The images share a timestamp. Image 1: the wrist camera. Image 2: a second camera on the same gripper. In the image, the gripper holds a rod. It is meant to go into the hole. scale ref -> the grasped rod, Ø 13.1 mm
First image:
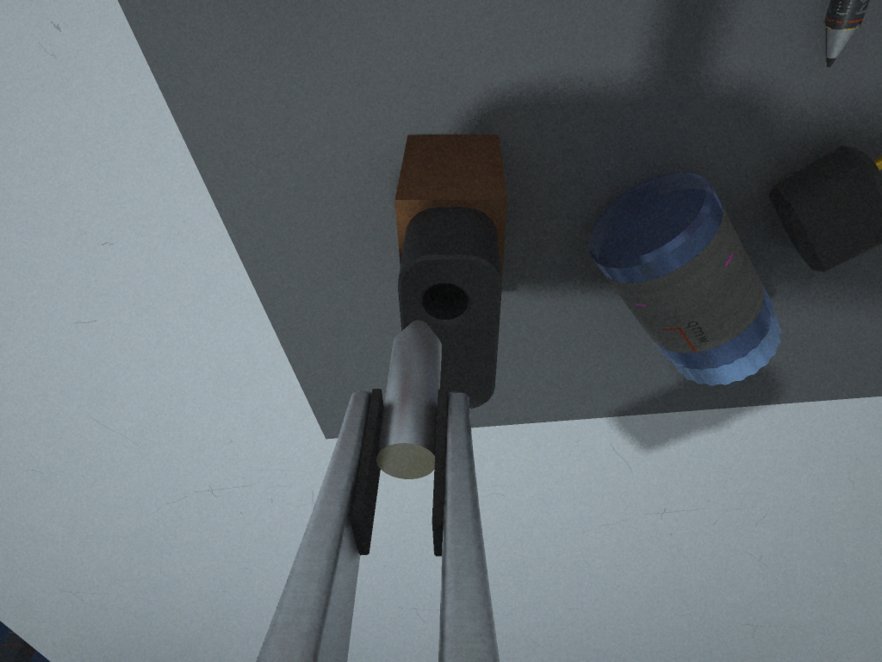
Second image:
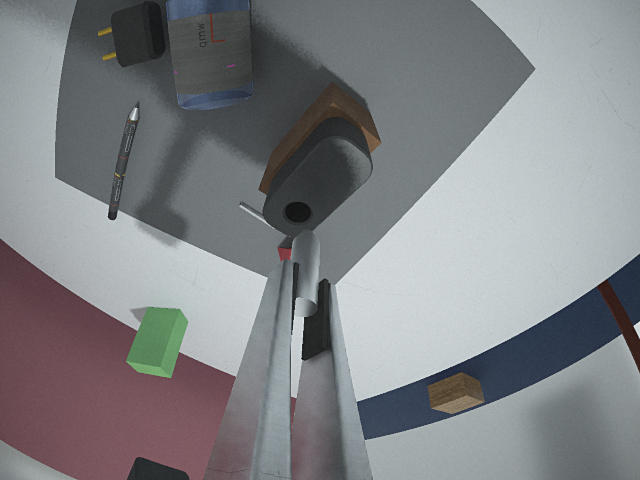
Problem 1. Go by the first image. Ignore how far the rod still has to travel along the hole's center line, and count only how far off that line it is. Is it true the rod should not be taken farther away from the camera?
Yes
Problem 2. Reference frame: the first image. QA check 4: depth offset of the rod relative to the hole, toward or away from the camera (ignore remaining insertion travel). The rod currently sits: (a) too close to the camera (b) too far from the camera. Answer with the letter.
b
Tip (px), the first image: x=419, y=327
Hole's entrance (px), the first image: x=444, y=304
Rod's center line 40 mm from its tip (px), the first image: x=408, y=444
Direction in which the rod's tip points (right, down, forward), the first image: [0.03, -0.66, 0.75]
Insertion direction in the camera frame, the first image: [0.03, -0.66, 0.75]
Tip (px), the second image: x=307, y=233
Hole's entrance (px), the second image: x=297, y=213
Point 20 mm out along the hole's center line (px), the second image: x=294, y=239
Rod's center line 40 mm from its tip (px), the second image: x=301, y=298
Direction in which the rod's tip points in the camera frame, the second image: [0.03, -0.66, 0.75]
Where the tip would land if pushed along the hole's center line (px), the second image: x=308, y=220
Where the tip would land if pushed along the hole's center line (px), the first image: x=421, y=304
